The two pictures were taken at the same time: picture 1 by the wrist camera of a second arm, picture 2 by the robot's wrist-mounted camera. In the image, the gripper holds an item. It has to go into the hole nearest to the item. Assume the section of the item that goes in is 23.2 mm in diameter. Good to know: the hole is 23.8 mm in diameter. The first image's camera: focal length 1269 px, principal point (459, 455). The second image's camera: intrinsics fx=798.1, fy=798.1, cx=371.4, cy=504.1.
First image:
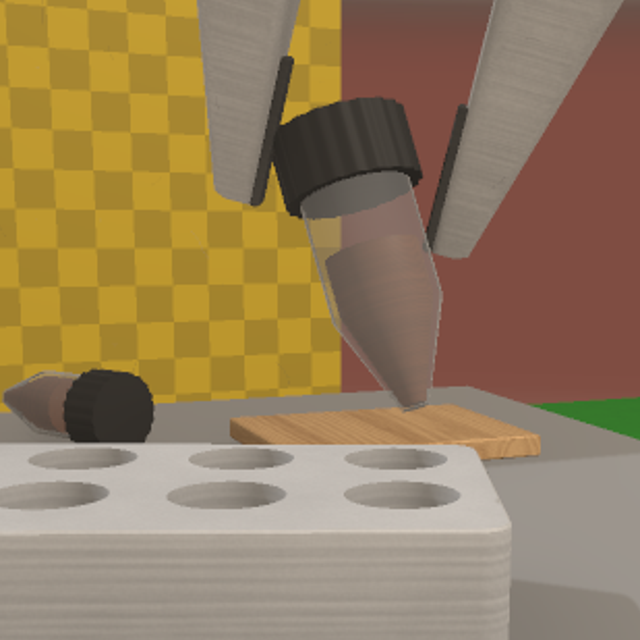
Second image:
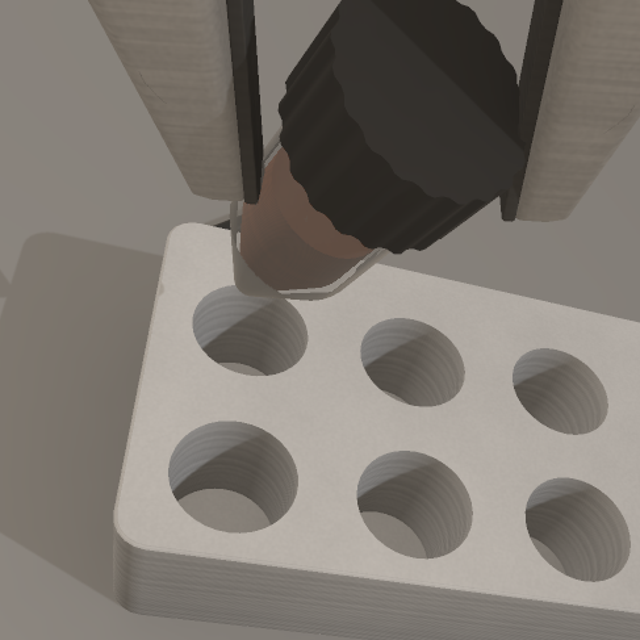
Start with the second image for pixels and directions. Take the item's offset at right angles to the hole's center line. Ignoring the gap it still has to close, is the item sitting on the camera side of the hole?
Yes
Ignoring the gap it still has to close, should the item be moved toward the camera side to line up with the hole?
No
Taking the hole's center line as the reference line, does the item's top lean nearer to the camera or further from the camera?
Nearer
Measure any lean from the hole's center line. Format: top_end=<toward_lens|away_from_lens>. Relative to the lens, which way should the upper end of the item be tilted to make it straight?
top_end=away_from_lens
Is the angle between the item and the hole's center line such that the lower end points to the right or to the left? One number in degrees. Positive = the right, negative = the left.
-16.7
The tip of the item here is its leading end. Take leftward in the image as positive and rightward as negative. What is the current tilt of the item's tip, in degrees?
16.7°
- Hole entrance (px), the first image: (402, 494)
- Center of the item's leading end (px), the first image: (415, 408)
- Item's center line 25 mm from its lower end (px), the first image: (382, 290)
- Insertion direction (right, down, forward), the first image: [-0.02, 0.98, 0.20]
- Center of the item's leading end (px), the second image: (248, 281)
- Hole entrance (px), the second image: (251, 329)
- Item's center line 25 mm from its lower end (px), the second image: (308, 220)
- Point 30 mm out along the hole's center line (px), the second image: (276, 216)
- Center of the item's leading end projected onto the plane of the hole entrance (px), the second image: (236, 340)
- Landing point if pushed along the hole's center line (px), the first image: (414, 490)
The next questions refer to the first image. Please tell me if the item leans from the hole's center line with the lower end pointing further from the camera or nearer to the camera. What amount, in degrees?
16.1° nearer
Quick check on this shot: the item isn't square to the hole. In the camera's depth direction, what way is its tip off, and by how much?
Toward the camera, 16.1°
